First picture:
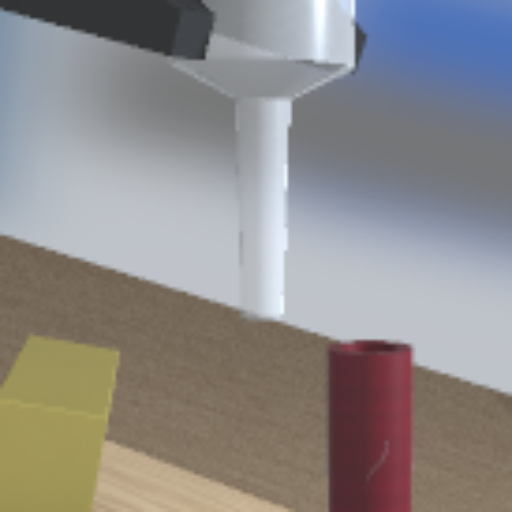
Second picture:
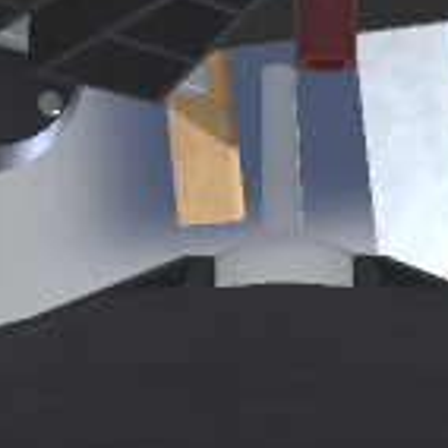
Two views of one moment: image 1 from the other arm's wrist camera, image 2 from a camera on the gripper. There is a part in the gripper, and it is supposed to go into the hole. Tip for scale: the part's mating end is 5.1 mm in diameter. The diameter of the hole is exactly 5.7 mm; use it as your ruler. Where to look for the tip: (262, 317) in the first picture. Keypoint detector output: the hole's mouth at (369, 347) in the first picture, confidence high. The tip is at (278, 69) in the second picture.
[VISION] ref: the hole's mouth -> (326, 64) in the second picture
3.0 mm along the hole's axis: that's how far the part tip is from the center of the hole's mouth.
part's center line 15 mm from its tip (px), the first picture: (262, 161)
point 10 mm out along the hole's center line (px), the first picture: (369, 245)
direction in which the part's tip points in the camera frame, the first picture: [-0.02, 0.98, 0.21]
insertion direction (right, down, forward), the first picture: [0.00, 0.97, 0.23]
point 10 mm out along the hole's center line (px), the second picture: (326, 135)
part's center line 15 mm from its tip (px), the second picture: (281, 184)
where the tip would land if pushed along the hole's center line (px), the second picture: (278, 47)
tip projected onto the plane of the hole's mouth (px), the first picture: (262, 347)
